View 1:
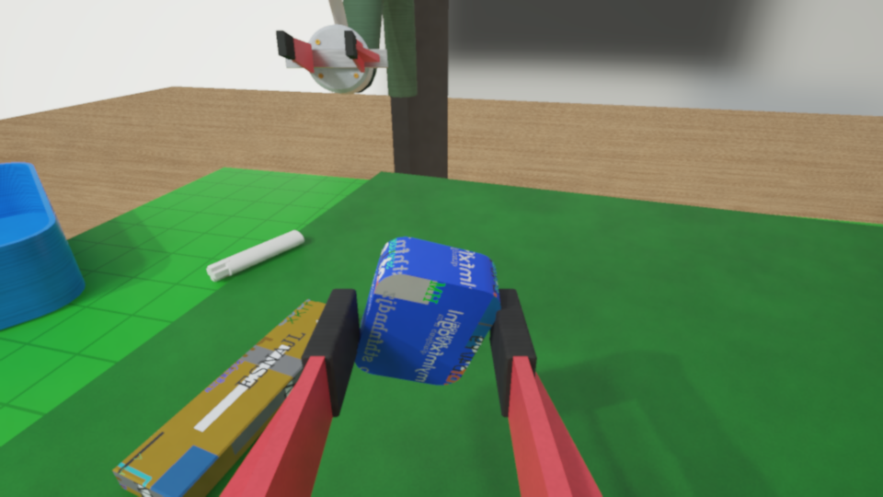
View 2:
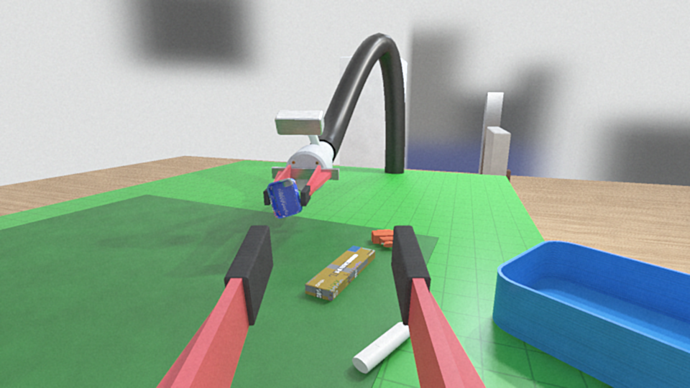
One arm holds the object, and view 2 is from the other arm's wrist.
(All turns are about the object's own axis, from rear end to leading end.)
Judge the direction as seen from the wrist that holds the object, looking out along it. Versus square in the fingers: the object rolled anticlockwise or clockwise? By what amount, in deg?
17 deg clockwise
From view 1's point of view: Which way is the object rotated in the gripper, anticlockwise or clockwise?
clockwise
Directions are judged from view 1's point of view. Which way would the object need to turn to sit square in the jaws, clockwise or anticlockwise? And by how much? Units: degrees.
17 deg anticlockwise
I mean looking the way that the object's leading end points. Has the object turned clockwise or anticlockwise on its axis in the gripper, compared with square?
clockwise
